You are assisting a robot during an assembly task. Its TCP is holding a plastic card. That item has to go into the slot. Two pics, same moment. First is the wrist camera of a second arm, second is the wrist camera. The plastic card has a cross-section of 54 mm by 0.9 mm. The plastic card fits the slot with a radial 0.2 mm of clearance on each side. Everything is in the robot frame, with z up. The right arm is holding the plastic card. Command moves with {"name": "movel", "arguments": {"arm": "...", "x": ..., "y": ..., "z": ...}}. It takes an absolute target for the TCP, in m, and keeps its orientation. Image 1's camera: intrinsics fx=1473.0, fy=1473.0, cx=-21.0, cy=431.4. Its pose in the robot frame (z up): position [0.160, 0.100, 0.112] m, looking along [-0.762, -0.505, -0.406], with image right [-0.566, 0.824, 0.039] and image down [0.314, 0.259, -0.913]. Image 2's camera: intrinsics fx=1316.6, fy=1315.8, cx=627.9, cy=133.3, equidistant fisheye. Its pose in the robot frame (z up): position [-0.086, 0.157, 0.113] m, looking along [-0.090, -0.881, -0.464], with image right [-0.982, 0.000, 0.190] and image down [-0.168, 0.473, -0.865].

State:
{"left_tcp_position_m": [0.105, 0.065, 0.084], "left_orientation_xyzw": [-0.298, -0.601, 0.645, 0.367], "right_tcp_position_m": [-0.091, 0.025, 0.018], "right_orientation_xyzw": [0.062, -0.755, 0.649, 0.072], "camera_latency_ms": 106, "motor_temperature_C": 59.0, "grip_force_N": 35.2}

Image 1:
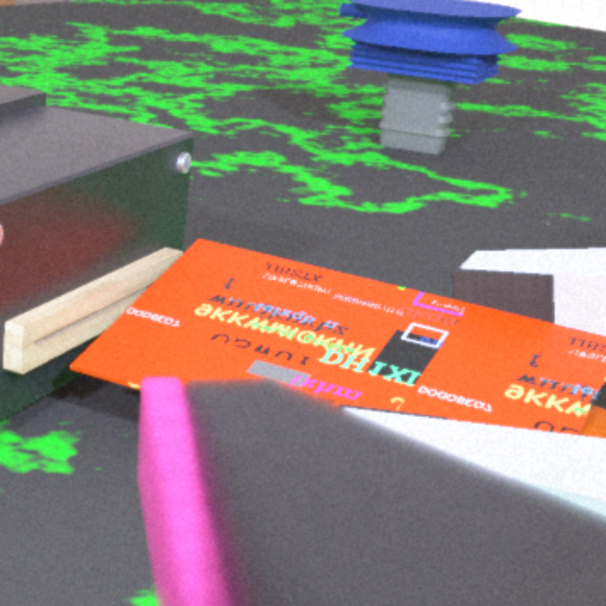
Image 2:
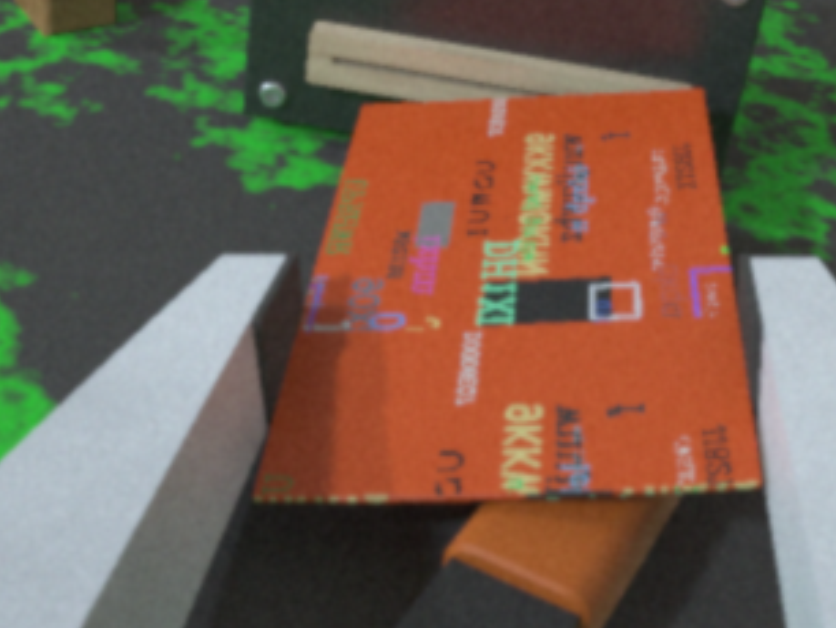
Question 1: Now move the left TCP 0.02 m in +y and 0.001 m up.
{"name": "movel", "arguments": {"arm": "left", "x": 0.105, "y": 0.085, "z": 0.085}}

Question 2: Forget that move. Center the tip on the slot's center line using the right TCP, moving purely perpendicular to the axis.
{"name": "movel", "arguments": {"arm": "right", "x": -0.085, "y": 0.025, "z": 0.017}}
